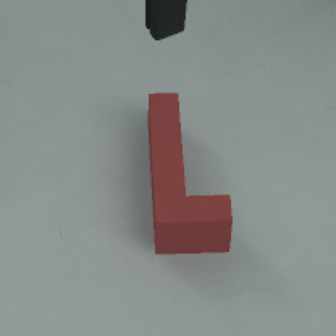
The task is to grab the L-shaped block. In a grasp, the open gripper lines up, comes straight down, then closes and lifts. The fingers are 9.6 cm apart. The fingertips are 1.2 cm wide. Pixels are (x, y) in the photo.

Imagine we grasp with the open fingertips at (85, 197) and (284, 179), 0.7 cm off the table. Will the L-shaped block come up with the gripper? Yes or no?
Yes
